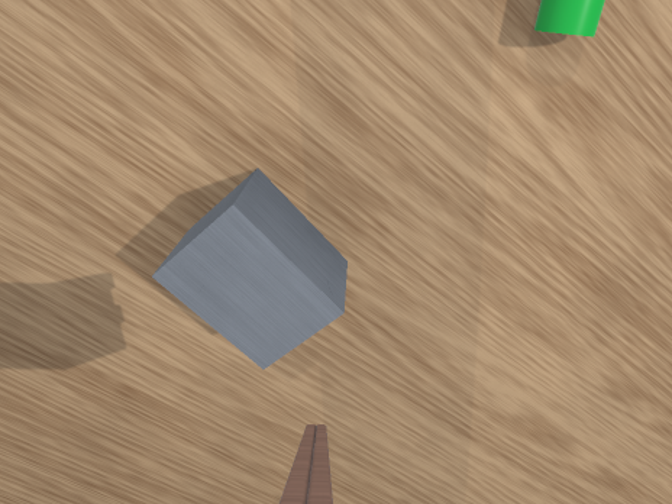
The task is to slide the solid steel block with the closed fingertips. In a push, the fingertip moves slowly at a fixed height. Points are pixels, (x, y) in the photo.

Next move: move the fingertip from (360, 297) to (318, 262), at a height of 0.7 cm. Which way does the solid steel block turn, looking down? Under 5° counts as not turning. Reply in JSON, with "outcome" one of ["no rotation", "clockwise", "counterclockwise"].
{"outcome": "counterclockwise"}
